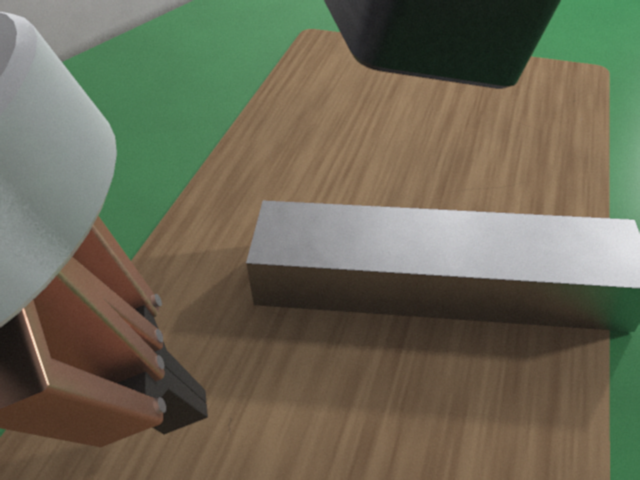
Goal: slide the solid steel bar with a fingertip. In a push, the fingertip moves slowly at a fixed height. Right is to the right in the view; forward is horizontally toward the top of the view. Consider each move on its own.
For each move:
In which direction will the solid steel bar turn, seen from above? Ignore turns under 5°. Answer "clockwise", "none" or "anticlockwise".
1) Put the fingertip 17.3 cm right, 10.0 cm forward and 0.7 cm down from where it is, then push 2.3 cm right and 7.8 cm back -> clockwise
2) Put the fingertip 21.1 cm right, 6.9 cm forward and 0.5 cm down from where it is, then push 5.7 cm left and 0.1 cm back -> none
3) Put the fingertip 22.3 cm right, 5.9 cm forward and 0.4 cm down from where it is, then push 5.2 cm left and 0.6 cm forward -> none
